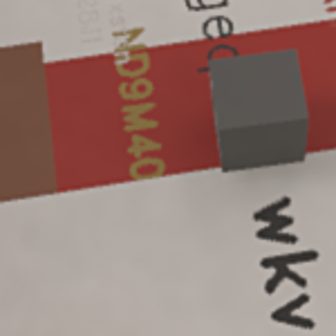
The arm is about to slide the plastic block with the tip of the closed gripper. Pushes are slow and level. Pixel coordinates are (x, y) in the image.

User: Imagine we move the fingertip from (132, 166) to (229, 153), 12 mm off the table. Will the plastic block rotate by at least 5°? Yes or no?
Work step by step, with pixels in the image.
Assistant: In the image, it goes mostly right.
The center of mass is at (258, 112). Projected to the push's height, it's at (258, 120).
The push's line passes below the center of mass.
Pushing right, below the center of mass, turns it counterclockwise.
Answer: Yes
